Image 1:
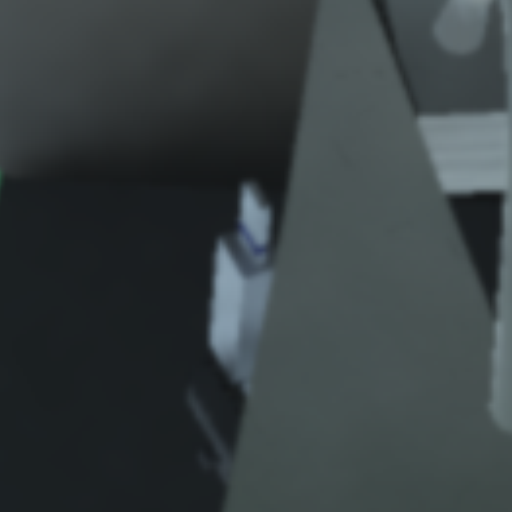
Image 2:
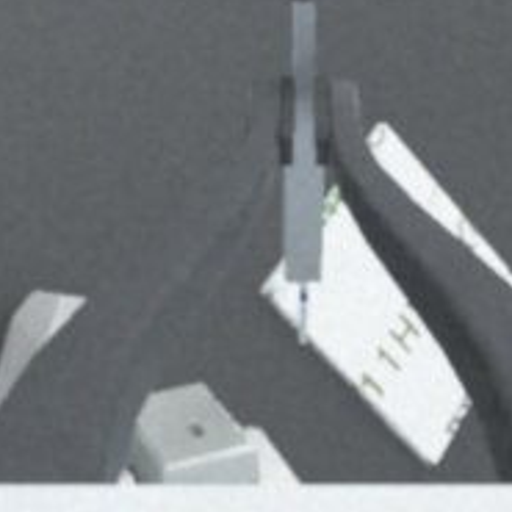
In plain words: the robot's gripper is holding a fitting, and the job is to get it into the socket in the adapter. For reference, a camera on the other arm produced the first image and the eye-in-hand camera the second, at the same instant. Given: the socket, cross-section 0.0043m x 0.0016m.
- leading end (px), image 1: [257, 195]
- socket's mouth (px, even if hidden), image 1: [424, 118]
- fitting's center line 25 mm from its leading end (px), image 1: [243, 327]
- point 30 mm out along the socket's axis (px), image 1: [374, 245]
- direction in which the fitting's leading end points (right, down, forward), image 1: [0.03, -0.73, -0.69]
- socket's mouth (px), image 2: [195, 429]
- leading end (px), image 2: [302, 335]
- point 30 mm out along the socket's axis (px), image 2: [178, 214]
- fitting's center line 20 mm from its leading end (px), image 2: [303, 202]
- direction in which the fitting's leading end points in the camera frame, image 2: [0.00, 0.93, 0.36]
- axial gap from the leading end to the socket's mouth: 11 mm
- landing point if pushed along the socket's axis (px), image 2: [307, 409]
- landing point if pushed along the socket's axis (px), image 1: [268, 146]

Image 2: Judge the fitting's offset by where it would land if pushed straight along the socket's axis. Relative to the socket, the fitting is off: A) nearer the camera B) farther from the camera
B

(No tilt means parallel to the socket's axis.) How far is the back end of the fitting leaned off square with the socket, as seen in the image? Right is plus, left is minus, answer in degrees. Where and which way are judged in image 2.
2.7°

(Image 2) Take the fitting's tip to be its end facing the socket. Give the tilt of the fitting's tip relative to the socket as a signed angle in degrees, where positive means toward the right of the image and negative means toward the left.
-2.7°

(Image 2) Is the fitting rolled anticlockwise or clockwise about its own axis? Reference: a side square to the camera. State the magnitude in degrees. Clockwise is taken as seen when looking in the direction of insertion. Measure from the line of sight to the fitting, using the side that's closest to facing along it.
Can't tell exactly from this view: probably between 8.0° clockwise and 39.0° anticlockwise. I'd look again from closer, or from another side.

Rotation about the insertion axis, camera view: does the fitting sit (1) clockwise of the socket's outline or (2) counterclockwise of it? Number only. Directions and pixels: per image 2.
1

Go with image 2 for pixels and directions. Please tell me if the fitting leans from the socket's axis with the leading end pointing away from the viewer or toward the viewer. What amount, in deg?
10.1° away

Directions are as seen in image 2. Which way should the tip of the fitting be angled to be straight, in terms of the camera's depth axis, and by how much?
Toward the camera, 10.1°

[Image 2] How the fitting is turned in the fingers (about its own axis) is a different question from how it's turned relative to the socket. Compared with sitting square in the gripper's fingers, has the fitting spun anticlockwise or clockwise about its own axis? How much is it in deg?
3.6° anticlockwise

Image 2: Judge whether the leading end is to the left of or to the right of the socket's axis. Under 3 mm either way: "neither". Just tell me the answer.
right

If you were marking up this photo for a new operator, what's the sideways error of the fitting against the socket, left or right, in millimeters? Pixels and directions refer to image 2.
Right, 15 mm

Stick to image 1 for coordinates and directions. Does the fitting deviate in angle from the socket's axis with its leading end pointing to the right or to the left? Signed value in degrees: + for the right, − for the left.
-4.8
